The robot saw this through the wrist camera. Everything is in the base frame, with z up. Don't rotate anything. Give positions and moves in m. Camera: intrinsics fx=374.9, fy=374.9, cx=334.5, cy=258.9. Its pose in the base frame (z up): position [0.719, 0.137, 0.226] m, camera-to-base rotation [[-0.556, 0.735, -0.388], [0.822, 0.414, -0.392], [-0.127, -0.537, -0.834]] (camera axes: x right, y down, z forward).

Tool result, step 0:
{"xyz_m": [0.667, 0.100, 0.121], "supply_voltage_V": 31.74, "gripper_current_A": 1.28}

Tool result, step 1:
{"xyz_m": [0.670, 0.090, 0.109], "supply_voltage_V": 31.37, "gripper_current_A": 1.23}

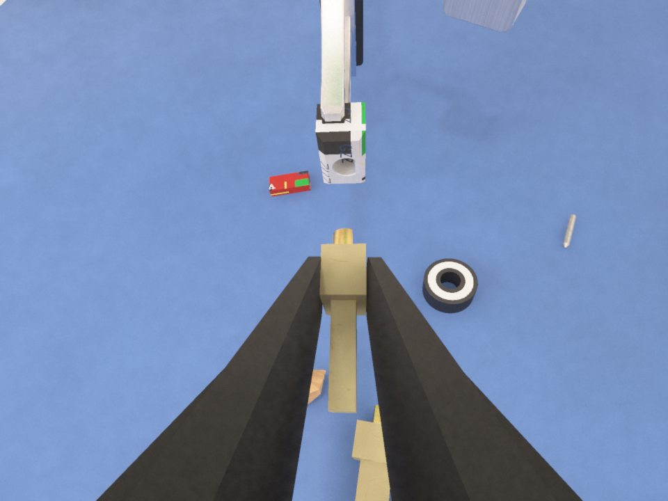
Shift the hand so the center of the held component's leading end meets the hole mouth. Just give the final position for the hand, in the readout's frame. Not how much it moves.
[0.645, 0.075, 0.114]
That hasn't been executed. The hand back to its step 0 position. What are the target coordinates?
[0.667, 0.100, 0.121]
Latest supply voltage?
31.37 V
